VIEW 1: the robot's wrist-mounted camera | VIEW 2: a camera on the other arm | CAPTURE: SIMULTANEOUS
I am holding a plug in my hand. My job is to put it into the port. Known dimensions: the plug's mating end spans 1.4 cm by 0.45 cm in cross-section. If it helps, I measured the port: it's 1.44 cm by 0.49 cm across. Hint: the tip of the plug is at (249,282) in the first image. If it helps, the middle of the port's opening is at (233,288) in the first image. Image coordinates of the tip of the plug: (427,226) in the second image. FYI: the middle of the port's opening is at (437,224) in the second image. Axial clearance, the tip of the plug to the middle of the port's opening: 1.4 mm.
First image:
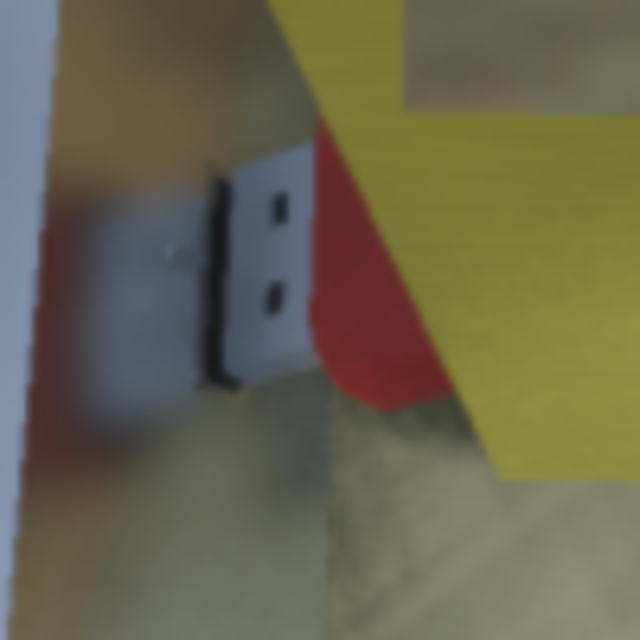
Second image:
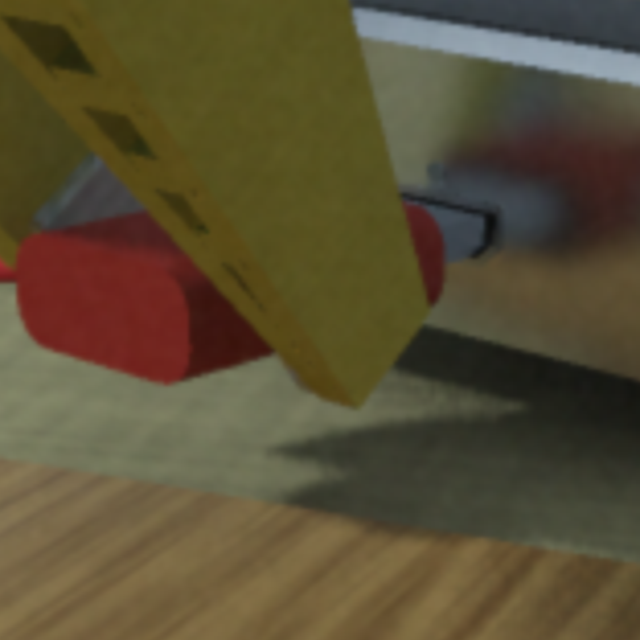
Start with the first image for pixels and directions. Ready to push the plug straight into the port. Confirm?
Yes. It's lined up and straight, so guide it straight in.
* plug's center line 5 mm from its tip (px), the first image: (309,263)
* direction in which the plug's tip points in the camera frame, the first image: [-0.80, 0.18, 0.58]
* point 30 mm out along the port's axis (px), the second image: (203,285)
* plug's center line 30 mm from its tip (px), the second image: (190,286)
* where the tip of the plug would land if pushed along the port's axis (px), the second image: (437,224)
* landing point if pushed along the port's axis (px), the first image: (233,287)

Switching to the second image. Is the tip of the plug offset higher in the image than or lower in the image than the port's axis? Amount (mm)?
higher, 0.1 mm
